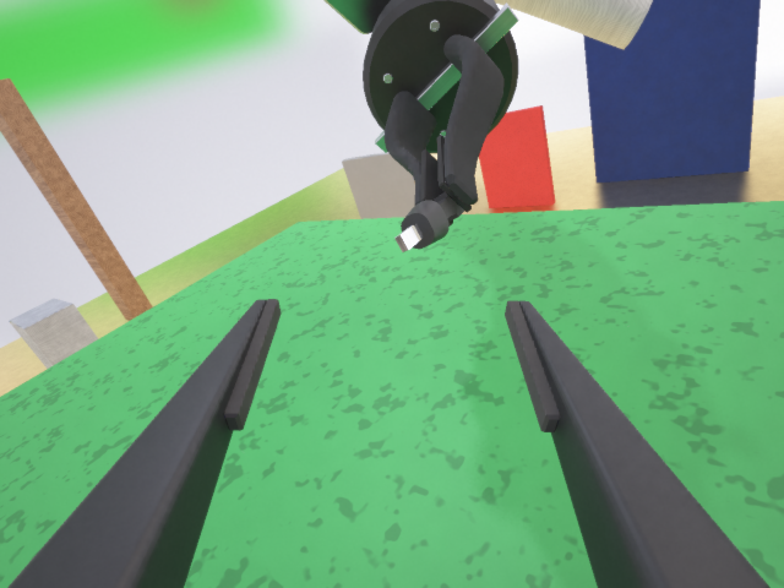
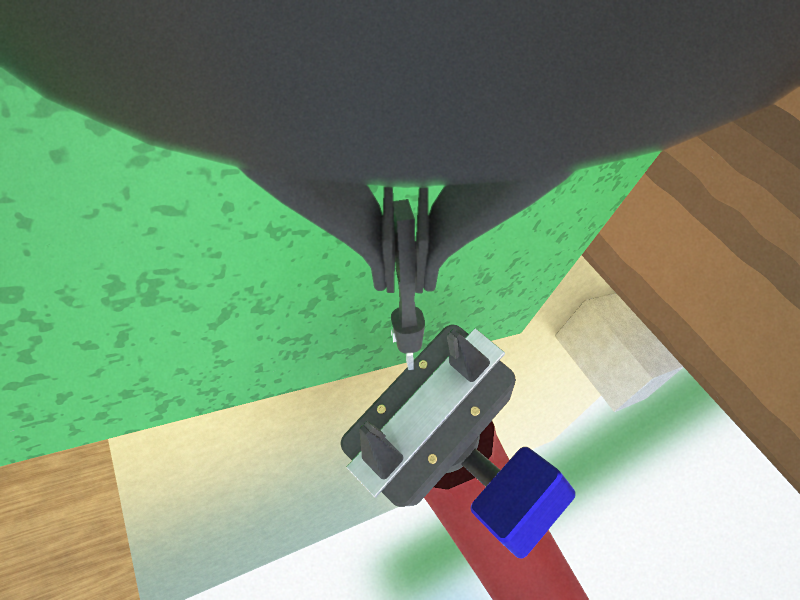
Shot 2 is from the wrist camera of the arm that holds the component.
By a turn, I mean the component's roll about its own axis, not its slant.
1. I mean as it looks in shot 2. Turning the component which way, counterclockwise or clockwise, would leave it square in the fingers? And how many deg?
clockwise, 11 degrees
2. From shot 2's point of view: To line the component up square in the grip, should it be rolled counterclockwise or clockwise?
clockwise
